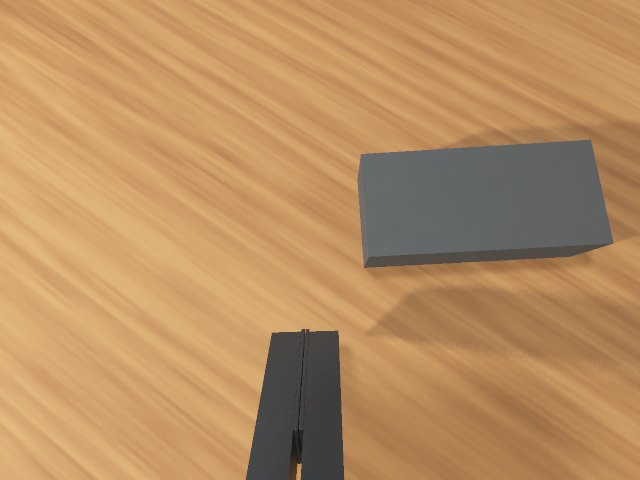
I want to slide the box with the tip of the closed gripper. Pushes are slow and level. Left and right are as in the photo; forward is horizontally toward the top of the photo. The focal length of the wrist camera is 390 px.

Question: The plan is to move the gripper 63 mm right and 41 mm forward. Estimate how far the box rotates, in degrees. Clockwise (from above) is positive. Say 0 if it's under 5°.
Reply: 0
